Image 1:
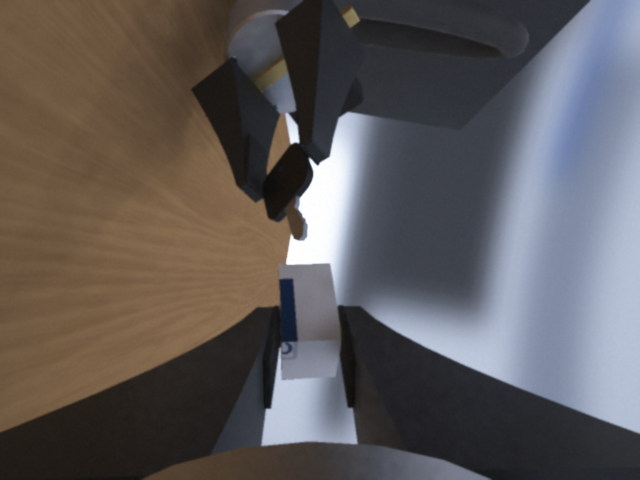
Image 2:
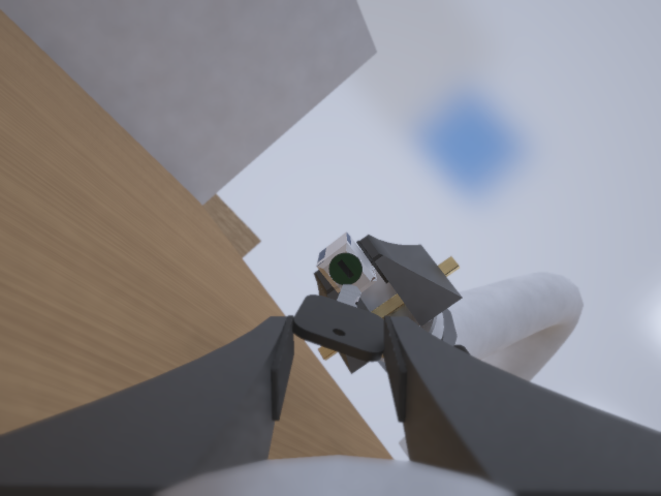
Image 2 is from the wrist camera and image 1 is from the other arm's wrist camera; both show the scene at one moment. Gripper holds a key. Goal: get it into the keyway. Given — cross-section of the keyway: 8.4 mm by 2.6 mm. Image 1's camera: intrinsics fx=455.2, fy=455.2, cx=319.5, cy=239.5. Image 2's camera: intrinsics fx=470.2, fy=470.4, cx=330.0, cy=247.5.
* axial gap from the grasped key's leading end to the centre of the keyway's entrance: 17.6 mm
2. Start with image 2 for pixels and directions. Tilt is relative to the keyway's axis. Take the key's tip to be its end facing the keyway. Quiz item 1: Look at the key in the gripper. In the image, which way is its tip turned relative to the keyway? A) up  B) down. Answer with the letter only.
A
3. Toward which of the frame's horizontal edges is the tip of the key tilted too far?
Toward the top edge
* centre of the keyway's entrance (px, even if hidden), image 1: (305, 284)
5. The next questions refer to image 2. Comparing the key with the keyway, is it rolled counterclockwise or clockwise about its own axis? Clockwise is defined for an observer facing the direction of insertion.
counterclockwise
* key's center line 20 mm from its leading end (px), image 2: (346, 307)
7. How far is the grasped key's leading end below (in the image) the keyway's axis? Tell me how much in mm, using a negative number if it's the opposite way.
2.9
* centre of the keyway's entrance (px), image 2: (345, 269)
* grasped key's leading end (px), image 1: (303, 238)
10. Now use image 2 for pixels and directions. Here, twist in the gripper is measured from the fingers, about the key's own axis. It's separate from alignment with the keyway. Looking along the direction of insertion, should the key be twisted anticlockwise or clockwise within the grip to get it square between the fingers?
anticlockwise
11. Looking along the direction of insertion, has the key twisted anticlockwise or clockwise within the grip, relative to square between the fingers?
clockwise
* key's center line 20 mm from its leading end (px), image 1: (292, 203)
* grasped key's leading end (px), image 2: (353, 288)
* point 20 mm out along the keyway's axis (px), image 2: (345, 282)
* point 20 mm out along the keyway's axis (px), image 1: (301, 241)
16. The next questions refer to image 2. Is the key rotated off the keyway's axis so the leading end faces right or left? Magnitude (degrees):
7.1° right
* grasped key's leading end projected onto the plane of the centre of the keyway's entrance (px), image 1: (307, 276)
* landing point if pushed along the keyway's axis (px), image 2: (352, 276)
